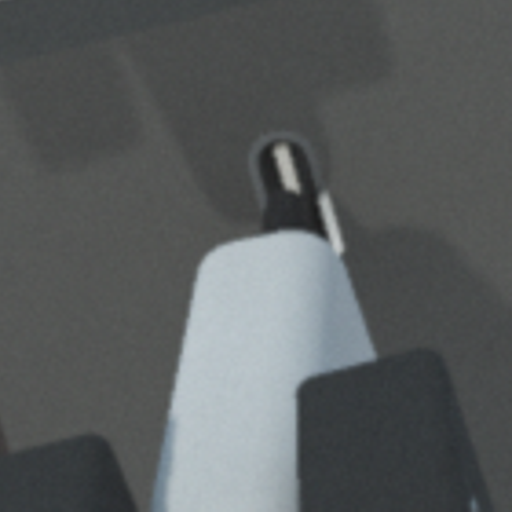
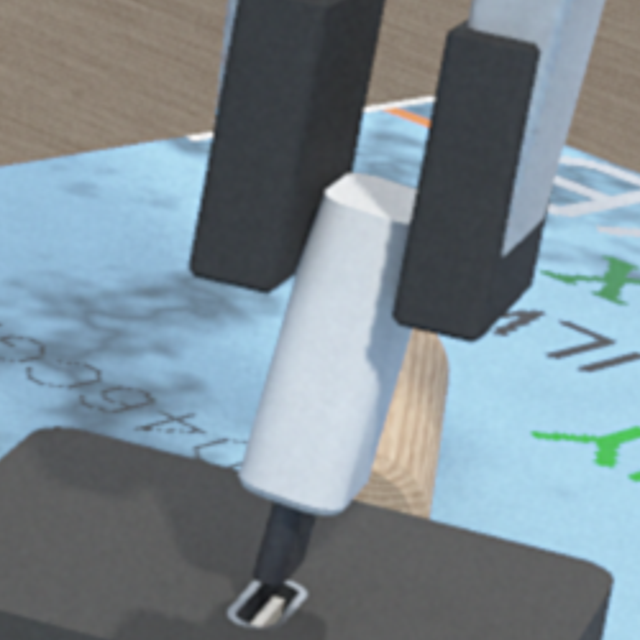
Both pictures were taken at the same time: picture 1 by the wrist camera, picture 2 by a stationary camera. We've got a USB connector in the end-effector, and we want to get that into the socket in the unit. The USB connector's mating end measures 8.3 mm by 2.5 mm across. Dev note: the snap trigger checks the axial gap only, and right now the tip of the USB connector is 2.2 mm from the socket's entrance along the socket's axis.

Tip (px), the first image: [300, 244]
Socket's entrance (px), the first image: [294, 204]
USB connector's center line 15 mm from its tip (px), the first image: [279, 438]
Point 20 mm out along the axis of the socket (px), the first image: [292, 428]
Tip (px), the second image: [277, 570]
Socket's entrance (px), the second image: [267, 604]
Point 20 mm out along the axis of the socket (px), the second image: [310, 349]
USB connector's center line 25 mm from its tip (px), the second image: [368, 254]
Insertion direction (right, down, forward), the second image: [-0.16, 0.96, 0.24]
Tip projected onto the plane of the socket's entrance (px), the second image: [272, 597]
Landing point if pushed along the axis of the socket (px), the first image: [300, 224]
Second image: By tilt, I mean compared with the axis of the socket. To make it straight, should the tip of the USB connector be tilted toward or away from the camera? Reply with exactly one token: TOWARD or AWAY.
AWAY
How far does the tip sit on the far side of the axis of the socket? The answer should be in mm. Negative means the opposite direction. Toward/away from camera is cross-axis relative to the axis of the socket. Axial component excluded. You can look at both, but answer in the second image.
1.3
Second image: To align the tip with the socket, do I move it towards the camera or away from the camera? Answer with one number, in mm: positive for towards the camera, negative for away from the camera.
1.3
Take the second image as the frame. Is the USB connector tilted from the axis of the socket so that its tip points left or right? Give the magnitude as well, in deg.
Left, 6°
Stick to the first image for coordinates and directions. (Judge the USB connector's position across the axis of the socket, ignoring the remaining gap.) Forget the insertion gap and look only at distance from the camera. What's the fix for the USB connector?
Move it toward the camera.
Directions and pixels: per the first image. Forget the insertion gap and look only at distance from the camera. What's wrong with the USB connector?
Too far from the camera.
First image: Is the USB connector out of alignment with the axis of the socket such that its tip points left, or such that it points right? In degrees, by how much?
Right, 4°
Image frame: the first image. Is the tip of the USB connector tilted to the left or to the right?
The tip is tilted to the right.
